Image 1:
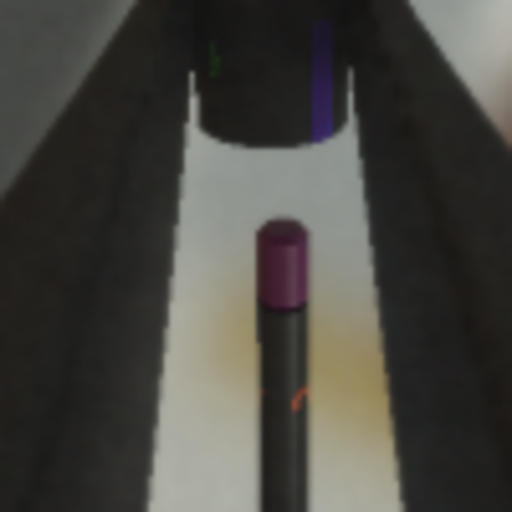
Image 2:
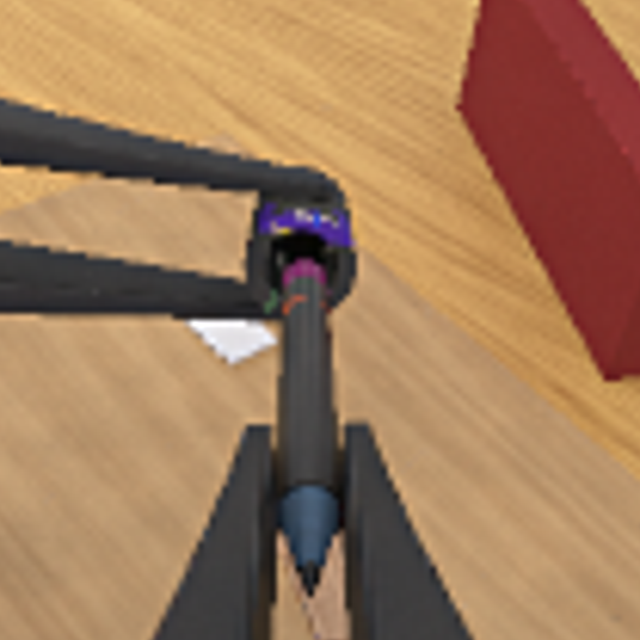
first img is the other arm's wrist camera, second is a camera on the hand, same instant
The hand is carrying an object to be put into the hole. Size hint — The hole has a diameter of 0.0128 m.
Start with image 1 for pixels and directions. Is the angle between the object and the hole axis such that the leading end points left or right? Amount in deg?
0 deg
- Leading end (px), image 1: [283, 226]
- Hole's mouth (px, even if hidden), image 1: [271, 119]
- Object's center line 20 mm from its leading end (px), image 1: [283, 359]
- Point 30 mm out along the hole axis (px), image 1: [273, 326]
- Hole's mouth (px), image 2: [300, 267]
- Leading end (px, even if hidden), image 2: [304, 281]
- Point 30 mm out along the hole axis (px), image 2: [299, 313]
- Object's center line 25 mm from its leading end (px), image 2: [305, 324]
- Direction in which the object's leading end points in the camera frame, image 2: [-0.01, -0.37, 0.93]
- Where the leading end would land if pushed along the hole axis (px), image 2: [304, 259]
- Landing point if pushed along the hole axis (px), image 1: [282, 118]
